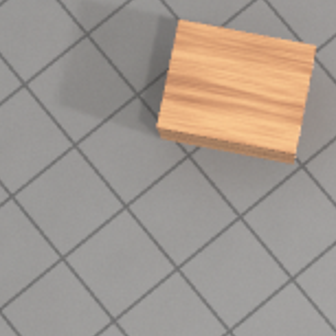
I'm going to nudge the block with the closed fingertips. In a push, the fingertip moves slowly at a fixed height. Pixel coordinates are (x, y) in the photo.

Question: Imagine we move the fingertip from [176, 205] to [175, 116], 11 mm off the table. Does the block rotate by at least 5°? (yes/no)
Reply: yes
